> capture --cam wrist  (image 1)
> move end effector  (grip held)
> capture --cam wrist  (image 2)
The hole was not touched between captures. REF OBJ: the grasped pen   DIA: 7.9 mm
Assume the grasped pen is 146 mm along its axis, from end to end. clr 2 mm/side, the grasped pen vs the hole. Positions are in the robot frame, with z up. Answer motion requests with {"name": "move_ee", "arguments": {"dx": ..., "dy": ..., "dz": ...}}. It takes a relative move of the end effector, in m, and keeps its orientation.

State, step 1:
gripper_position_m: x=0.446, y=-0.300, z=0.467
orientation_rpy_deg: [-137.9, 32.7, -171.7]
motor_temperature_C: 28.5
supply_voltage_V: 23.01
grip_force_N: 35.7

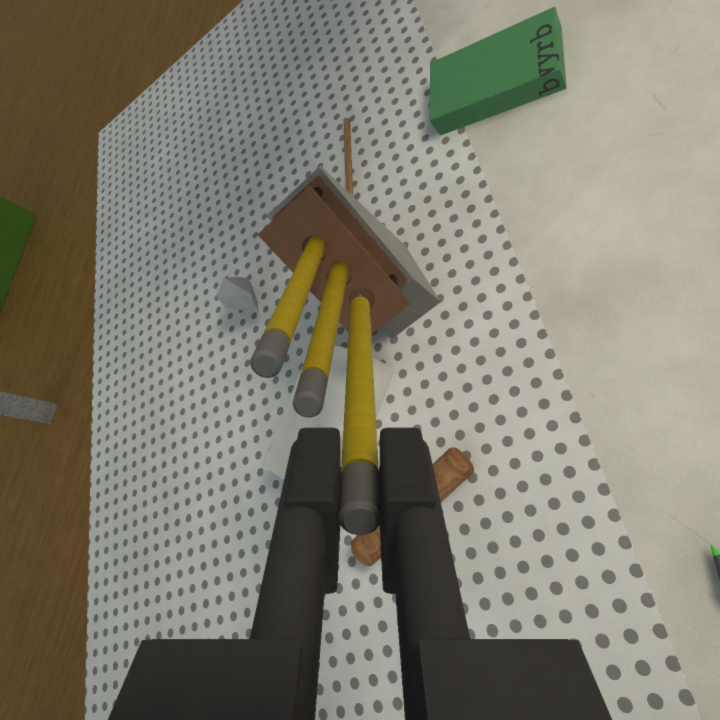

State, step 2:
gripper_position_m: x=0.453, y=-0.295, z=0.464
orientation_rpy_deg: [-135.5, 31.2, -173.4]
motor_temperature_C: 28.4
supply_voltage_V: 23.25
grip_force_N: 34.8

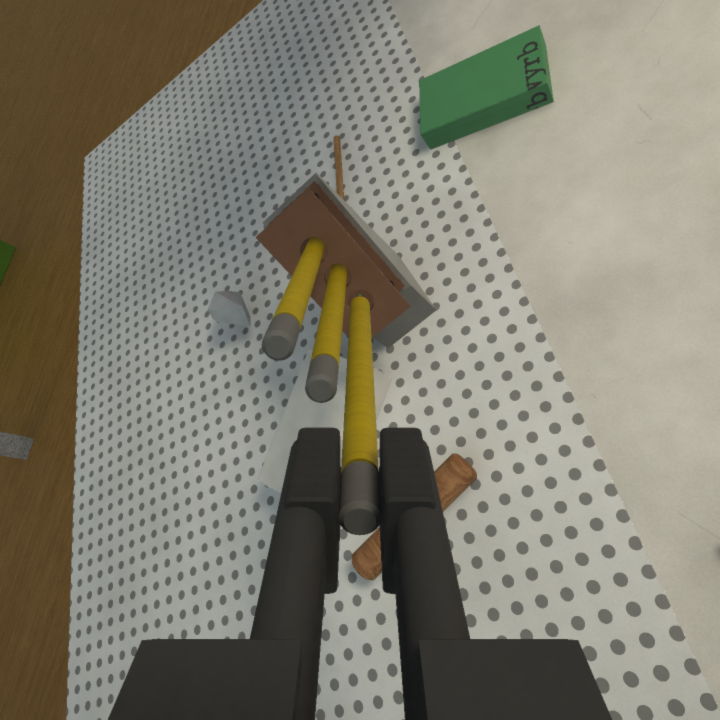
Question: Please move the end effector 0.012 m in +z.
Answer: {"name": "move_ee", "arguments": {"dx": 0.000, "dy": 0.000, "dz": 0.012}}

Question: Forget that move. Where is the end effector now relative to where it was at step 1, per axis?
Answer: x=0.007, y=0.005, z=-0.003
